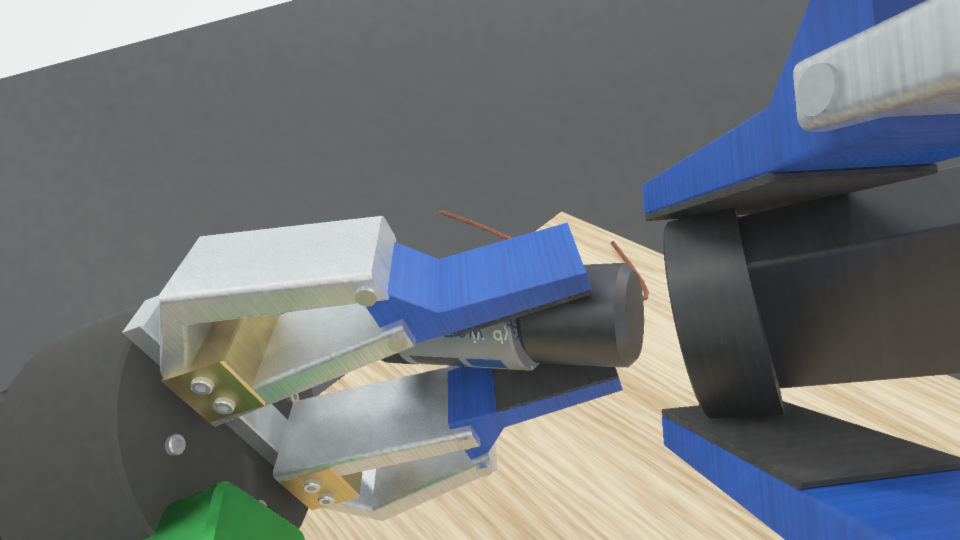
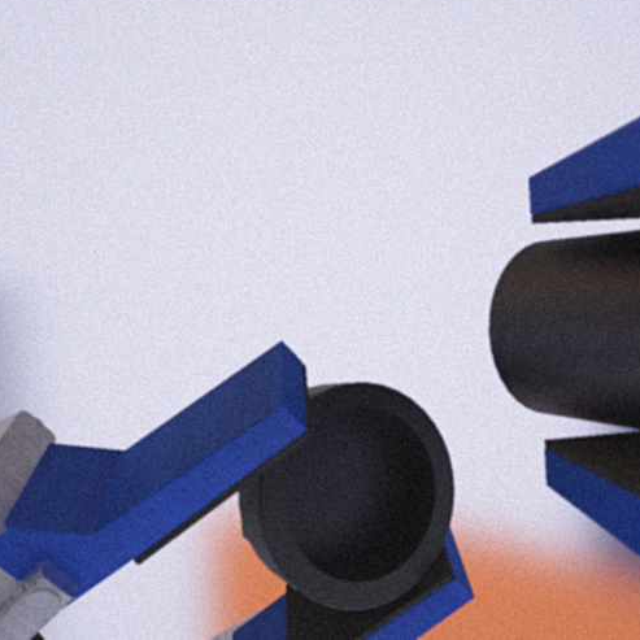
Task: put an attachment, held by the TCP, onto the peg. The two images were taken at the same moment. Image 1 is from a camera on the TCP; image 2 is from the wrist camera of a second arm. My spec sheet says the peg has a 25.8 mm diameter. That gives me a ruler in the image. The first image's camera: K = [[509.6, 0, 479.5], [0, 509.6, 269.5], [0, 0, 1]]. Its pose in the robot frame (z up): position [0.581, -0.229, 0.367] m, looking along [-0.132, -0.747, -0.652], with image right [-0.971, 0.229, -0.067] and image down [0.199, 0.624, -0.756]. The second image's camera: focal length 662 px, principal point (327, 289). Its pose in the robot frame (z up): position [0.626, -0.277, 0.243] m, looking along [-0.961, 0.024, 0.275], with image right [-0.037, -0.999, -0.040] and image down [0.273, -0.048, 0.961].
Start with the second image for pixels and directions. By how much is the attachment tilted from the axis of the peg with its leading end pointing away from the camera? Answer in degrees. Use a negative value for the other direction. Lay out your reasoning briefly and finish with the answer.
Leading end at (364, 492)
30 mm back along its center line: (293, 473)
If it were straight, that would be at (276, 456)
The difference has a component of 18.5 px away from the camera
At about 4.51 px/mm, that's 18.5 / 4.51 = 4.1 mm
Its tail end leans asin(4.1 / 30) = 8° that way, so its leading end points toward the camera
So: -8
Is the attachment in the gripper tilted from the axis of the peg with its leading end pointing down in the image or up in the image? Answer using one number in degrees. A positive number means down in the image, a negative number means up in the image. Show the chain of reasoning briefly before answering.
Leading end at (364, 492)
30 mm back along its center line: (293, 473)
If it were straight, that would be at (276, 456)
The difference has a component of 15.4 px down in the image
At about 5.3 px/mm, that's 15.4 / 5.3 = 2.9 mm
Its tail end leans asin(2.9 / 30) = 6° that way, so its leading end points up in the image
So: -6
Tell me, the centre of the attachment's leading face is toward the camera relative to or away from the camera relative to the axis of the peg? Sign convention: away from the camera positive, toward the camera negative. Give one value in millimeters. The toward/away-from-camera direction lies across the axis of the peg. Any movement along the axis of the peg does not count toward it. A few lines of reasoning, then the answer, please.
The second image: leading end at (364, 492), peg at (541, 326)
The first image: leading end at (690, 317), peg at (635, 314)
Let g be the gap along the axis, d the offset away from the second image's camera, and s the offset downward in the second image
s ≈ 29.6 mm
In the second image it looks 25.7 mm out along the axis: 0.75 g - 0.65 d + 0.12 s = 25.7
In the first image it looks 9.0 mm out along the axis: 0.98 g + 0.09 d - 0.18 s = 9.0
Solving: g = 16.0 mm, d = -15.6 mm
So: -15.6
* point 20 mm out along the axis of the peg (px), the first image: (725, 314)
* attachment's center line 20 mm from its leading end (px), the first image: (826, 295)
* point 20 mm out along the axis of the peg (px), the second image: (451, 324)
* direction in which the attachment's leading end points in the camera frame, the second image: [0.41, -0.15, -0.90]
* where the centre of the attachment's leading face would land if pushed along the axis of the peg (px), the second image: (432, 521)
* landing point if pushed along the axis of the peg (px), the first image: (597, 316)
